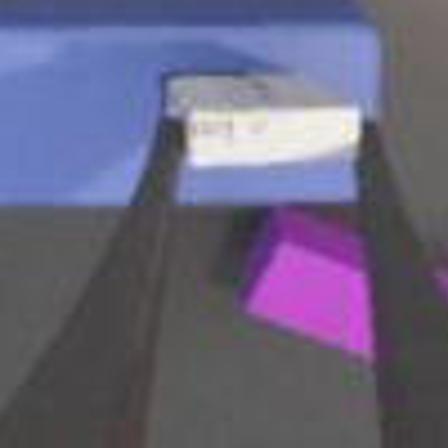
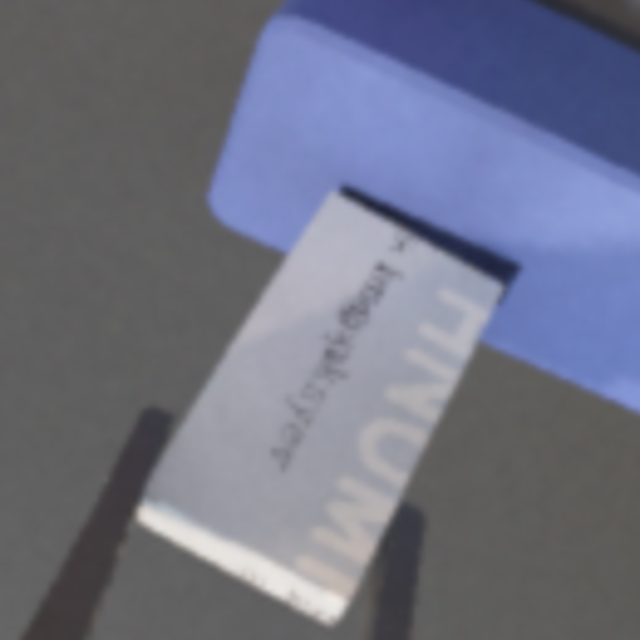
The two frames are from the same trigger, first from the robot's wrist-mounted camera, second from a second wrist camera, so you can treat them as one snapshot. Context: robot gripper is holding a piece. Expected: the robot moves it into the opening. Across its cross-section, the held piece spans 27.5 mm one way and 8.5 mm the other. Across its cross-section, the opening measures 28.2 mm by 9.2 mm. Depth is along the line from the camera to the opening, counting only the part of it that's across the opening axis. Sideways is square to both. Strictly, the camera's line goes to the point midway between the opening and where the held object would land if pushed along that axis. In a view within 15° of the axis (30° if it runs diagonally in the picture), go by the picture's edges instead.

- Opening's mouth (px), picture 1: (227, 93)
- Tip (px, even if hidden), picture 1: (233, 95)
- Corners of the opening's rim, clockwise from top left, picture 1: (159, 72), (295, 71), (295, 112), (160, 114)
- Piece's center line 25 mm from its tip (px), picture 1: (251, 112)
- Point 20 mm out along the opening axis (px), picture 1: (230, 126)
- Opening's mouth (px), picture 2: (422, 245)
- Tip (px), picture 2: (411, 252)
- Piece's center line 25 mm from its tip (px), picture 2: (333, 387)
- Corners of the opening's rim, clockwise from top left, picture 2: (342, 182), (524, 265), (499, 306), (324, 226)
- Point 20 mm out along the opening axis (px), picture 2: (384, 341)
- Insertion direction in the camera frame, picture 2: [0.12, -0.68, 0.72]
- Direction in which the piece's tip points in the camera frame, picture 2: [0.30, -0.74, 0.60]
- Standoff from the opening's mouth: 2.2 mm
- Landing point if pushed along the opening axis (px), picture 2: (415, 243)
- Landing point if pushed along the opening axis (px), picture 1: (233, 92)
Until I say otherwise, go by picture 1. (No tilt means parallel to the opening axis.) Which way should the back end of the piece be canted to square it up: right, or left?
It should be canted left.
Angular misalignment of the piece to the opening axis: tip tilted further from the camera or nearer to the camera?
Further
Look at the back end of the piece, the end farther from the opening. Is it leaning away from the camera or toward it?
Toward it
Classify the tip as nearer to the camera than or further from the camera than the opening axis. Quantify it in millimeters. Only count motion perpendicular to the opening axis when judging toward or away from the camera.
Nearer, 0.1 mm
